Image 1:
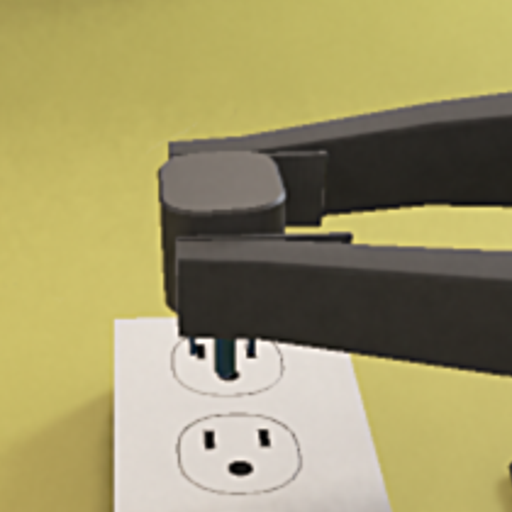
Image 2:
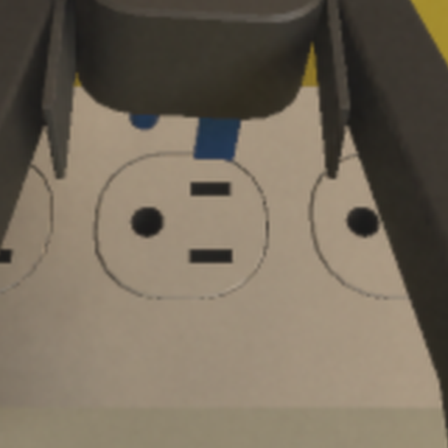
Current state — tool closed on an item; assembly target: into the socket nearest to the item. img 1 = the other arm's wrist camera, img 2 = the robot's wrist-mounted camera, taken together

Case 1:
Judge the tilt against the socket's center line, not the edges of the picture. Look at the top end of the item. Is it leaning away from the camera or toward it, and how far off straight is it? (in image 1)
Away from the camera, 4.7 degrees
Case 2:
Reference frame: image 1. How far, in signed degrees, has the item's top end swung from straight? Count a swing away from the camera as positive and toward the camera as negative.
+4.7°
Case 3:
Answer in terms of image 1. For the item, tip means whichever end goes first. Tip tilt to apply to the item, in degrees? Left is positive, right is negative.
+2.5°
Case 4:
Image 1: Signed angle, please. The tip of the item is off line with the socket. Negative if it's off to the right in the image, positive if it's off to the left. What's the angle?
-2.5°
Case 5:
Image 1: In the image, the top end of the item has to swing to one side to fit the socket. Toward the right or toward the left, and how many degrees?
Toward the right, 2.5°
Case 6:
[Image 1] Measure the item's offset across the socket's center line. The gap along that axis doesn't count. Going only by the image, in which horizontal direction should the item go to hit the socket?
Rightward
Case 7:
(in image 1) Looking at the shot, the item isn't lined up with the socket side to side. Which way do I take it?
Right
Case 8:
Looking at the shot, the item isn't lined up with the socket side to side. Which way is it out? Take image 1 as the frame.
Left
